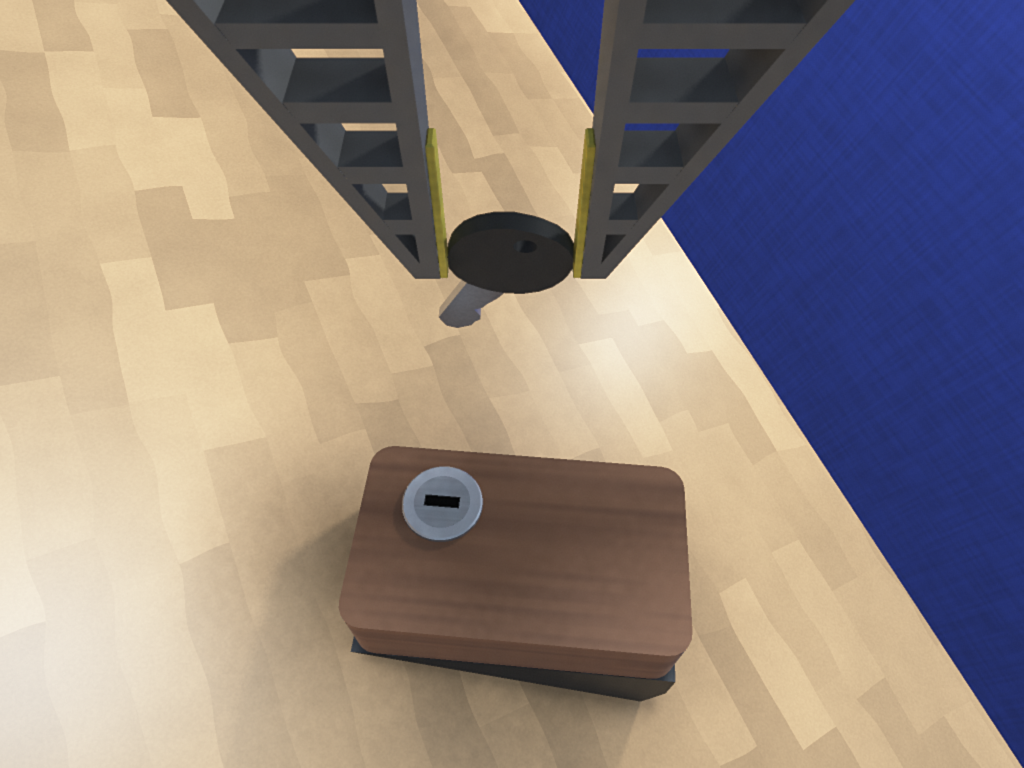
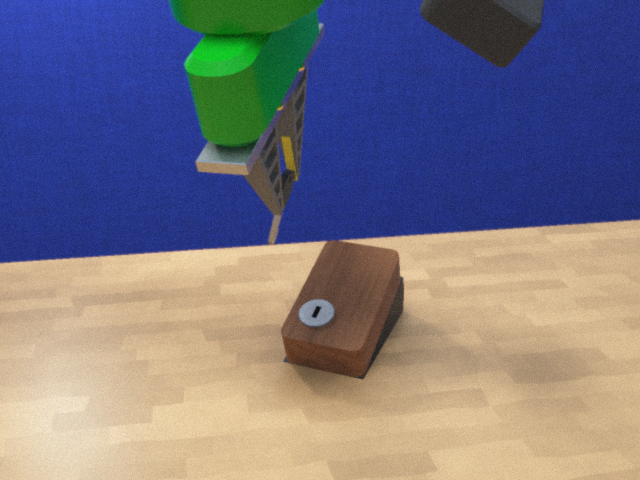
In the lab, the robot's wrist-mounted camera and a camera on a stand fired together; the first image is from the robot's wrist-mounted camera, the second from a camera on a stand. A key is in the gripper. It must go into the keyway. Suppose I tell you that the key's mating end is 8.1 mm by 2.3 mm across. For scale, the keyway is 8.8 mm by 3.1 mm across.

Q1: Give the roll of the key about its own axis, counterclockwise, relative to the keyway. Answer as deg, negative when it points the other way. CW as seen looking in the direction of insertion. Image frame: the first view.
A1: +5
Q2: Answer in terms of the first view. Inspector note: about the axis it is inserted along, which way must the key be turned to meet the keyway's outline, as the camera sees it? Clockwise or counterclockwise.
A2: clockwise
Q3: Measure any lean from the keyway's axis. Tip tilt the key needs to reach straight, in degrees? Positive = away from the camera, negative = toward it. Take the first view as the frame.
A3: -19°
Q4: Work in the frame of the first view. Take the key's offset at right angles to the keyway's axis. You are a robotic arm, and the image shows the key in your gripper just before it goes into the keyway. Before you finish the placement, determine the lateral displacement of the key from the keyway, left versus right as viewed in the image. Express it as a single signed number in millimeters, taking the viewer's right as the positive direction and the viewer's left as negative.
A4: +8.1 mm
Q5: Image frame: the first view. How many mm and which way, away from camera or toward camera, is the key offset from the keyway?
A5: 19.9 mm away from the camera.
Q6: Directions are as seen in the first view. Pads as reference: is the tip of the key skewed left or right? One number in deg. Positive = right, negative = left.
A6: -24
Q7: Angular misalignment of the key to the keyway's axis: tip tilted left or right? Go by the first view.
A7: left
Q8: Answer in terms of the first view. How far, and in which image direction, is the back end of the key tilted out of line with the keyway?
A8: 21° to the right
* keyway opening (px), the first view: [442, 501]
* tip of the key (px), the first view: [452, 322]
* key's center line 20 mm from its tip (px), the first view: [487, 282]
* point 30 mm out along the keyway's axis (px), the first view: [430, 440]
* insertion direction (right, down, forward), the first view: [0.00, 0.57, 0.82]
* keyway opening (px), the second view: [316, 312]
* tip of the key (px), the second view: [271, 244]
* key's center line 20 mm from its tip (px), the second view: [279, 209]
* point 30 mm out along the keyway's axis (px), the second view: [309, 273]
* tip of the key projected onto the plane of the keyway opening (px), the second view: [283, 301]
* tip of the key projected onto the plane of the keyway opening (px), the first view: [463, 429]
